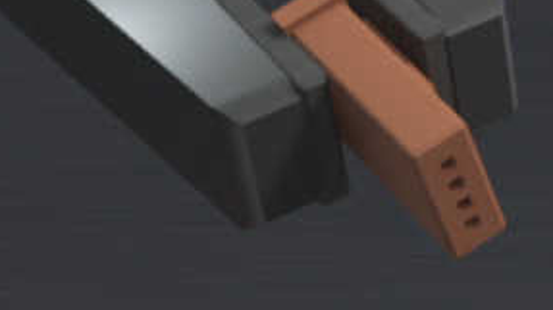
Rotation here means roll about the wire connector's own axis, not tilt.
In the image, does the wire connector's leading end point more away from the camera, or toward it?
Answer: toward
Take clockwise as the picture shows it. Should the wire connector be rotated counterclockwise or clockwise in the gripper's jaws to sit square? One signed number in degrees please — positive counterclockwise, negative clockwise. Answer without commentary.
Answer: -11.2
